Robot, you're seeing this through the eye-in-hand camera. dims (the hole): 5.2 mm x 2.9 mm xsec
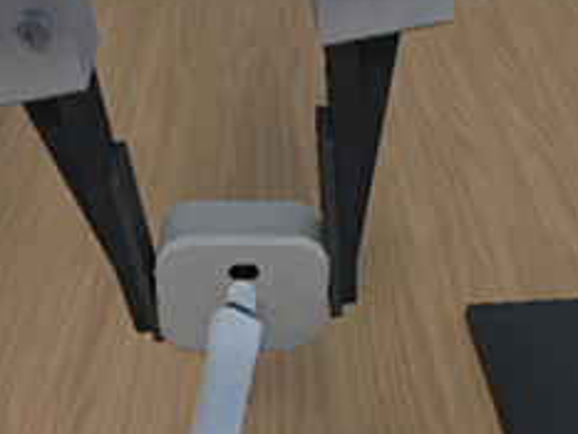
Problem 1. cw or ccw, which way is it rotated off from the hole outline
cw

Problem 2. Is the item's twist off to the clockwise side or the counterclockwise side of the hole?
clockwise

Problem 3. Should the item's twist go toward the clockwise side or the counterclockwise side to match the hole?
counterclockwise

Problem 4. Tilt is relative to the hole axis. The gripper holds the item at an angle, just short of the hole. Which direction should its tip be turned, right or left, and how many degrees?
Left, 10 degrees

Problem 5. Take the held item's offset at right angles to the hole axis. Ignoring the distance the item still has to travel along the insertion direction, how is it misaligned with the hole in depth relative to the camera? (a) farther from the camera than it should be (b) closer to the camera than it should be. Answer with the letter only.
b

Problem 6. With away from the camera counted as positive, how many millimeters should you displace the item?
1.2 mm

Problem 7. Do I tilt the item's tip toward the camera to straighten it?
No.
